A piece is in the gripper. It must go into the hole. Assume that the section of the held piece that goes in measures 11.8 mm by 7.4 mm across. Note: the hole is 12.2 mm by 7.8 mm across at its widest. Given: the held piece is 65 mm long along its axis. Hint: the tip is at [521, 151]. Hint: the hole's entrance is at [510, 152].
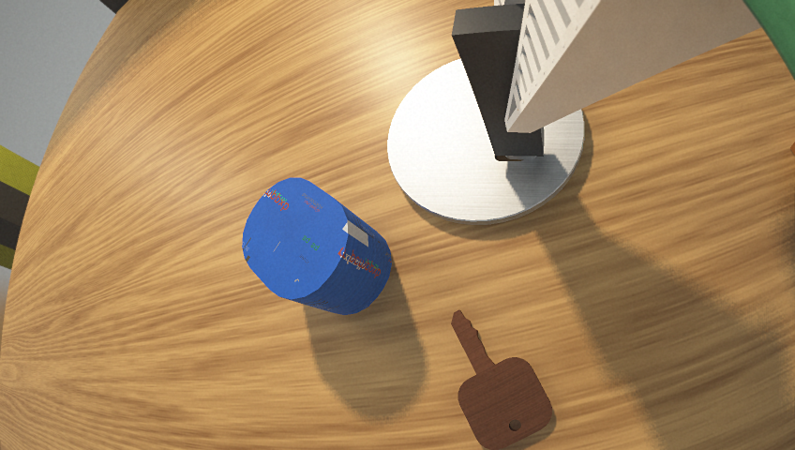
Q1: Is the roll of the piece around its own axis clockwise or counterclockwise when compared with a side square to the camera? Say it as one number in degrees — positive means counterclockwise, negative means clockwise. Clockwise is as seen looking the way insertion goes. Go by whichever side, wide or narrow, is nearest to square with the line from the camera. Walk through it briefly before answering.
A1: Across its tip, its midline runs from [507, 151] to [535, 151]
Square to the camera, that would run from [507, 154] to [535, 149]
So it's rolled about 13° clockwise
So: -13
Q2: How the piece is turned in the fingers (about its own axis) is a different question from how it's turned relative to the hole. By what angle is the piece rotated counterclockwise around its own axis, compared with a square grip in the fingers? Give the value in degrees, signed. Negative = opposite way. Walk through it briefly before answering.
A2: Across its tip, its midline runs from [507, 151] to [535, 151]
Square in the fingers, that would run from [507, 154] to [535, 149]
So it's rolled about 13° clockwise
So: -13
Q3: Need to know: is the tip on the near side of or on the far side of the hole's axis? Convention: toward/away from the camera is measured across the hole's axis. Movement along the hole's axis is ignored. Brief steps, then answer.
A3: Tip at [521, 151], hole at [510, 152]
Gap along the axis ≈ 0.1 mm
Pushed straight in, it lands at [521, 151]
Its miss has a component of 1.8 px to the near side
Scale that way ≈ 2.24 px/mm
Offset = 1.8 / 2.24 = 0.8 mm
So: near side
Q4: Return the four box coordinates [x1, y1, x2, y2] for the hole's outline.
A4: [494, 143, 526, 161]
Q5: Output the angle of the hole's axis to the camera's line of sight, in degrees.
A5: 32°
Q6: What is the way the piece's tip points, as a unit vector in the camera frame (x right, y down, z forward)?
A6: [0.38, 0.35, 0.86]
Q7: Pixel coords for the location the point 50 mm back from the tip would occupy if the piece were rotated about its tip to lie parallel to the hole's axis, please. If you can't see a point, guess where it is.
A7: [500, 58]
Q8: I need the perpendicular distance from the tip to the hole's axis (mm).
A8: 4.3 mm
